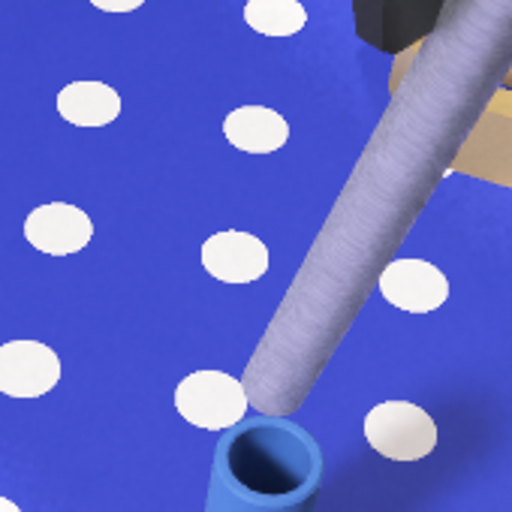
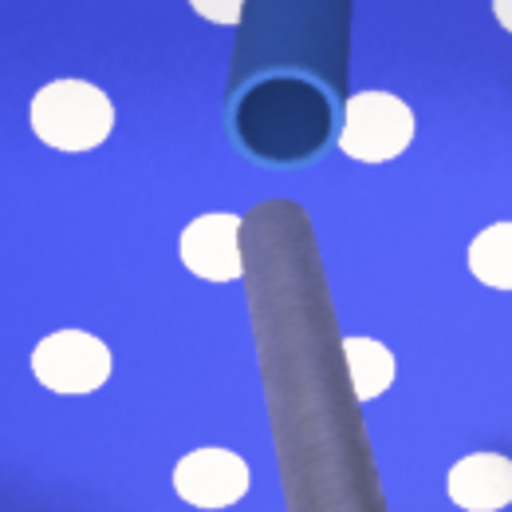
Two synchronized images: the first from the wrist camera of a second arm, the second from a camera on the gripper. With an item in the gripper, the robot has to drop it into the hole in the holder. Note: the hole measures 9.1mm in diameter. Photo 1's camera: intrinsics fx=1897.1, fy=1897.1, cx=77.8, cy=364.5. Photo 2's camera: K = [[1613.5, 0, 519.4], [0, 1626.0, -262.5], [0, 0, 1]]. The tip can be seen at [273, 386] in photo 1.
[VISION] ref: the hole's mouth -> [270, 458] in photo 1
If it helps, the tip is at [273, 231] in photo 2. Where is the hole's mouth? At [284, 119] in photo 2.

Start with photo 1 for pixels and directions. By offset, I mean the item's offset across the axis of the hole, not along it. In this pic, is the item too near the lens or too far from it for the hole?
Too near
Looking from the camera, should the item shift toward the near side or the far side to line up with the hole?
Far side
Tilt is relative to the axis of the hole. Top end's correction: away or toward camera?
away
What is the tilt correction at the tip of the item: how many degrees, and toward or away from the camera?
7° toward the camera
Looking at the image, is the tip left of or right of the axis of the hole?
Left
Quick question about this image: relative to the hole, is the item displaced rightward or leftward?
It's displaced leftward.
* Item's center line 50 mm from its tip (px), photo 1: [437, 104]
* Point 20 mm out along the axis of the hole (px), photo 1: [293, 348]
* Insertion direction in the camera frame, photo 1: [-0.04, 0.60, 0.80]
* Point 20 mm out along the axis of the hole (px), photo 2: [269, 249]
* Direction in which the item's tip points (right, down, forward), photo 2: [-0.27, -0.32, 0.91]
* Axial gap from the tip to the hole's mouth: 15 mm
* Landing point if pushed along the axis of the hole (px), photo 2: [284, 136]
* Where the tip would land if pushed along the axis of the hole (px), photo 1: [257, 467]
